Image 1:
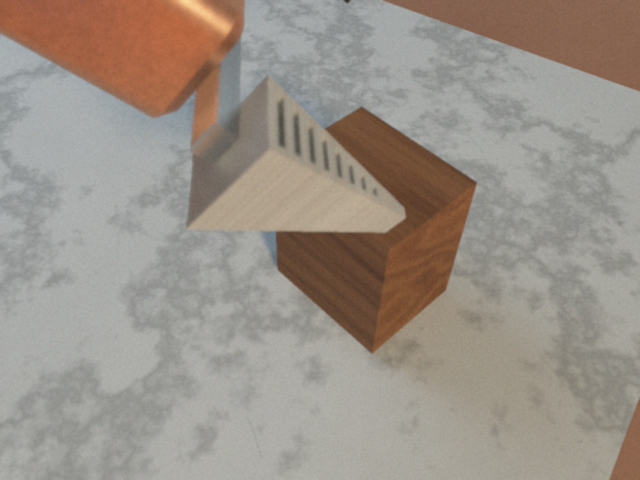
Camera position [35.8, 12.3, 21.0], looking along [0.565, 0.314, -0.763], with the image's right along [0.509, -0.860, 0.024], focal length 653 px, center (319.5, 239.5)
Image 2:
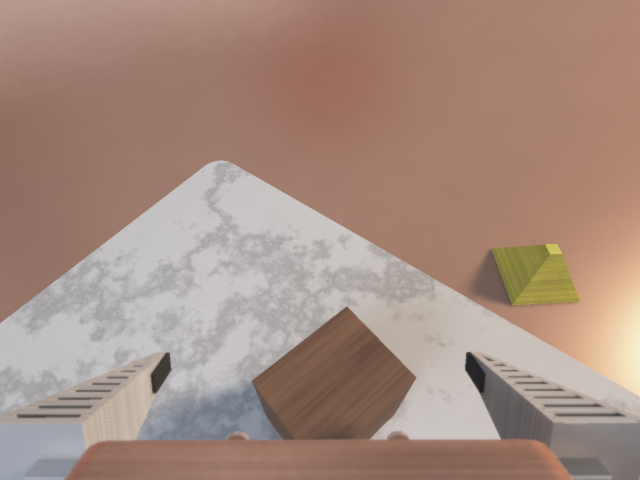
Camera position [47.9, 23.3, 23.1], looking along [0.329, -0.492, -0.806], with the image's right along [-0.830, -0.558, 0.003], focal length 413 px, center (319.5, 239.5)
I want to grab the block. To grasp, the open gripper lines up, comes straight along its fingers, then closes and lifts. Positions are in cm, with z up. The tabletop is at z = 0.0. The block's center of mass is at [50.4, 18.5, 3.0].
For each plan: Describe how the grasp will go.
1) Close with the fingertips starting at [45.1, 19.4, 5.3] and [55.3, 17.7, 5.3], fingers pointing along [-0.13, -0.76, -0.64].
It's held firmly, and lifts cleanly.
